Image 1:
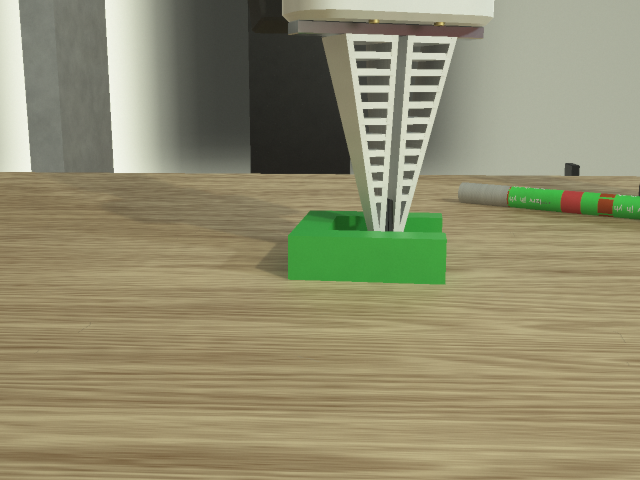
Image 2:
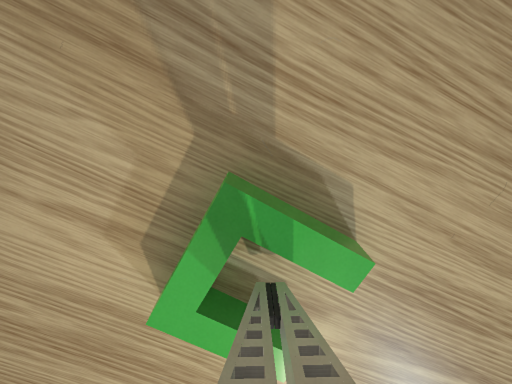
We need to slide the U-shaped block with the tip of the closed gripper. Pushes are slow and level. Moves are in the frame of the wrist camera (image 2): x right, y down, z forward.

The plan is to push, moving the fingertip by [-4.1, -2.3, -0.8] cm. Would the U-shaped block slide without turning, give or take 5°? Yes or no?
Yes

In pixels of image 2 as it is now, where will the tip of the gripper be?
[179, 241]

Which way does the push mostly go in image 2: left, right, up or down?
left

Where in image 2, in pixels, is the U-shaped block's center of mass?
[245, 274]
